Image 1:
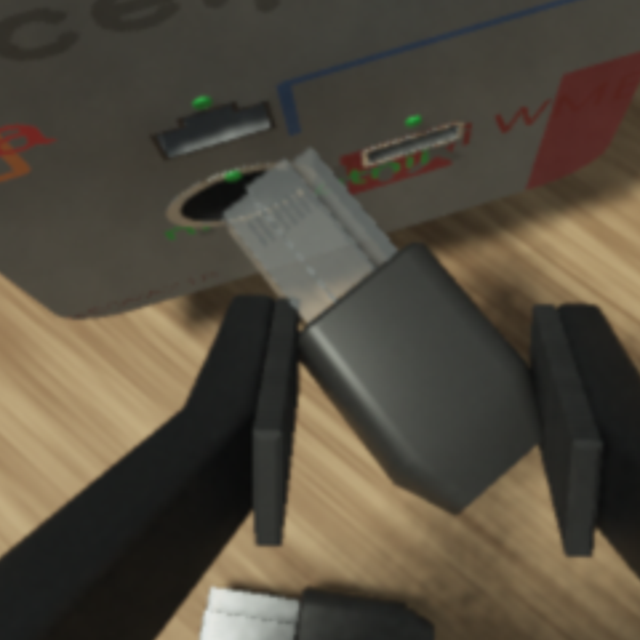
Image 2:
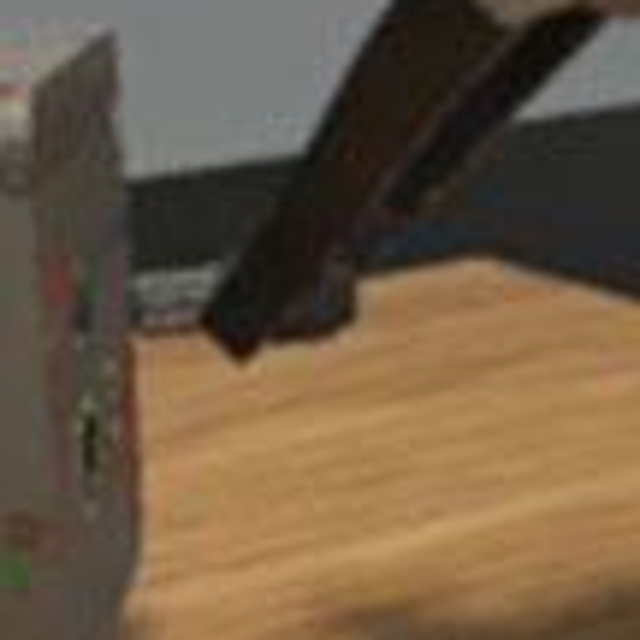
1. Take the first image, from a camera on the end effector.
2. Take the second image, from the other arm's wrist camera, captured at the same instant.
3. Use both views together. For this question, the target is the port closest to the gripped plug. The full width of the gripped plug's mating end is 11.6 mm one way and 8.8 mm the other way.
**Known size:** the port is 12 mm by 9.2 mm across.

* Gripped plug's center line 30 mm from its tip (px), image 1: [454, 419]
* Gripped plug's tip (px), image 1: [268, 189]
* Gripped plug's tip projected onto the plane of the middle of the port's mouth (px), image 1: [248, 119]
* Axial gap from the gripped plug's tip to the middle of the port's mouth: 8.4 mm
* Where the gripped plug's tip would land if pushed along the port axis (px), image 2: [85, 315]
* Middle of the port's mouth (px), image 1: [214, 131]

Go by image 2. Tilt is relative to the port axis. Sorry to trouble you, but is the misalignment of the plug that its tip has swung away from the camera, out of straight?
No
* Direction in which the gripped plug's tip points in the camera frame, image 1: [-0.62, -0.70, 0.36]

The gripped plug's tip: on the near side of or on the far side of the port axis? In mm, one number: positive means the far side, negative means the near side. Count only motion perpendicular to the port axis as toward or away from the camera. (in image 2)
3.8

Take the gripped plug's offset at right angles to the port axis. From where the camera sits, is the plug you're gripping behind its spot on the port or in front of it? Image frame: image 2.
Behind
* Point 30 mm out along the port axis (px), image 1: [288, 402]
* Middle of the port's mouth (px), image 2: [81, 322]
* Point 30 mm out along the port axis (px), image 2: [264, 319]

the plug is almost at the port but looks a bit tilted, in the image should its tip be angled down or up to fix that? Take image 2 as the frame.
its tip should be angled up.

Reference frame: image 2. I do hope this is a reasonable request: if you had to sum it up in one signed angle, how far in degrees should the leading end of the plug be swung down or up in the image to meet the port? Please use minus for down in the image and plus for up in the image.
+5°
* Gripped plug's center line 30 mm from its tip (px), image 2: [309, 296]
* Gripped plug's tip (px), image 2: [135, 314]
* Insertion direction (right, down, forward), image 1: [-0.28, -0.86, 0.43]
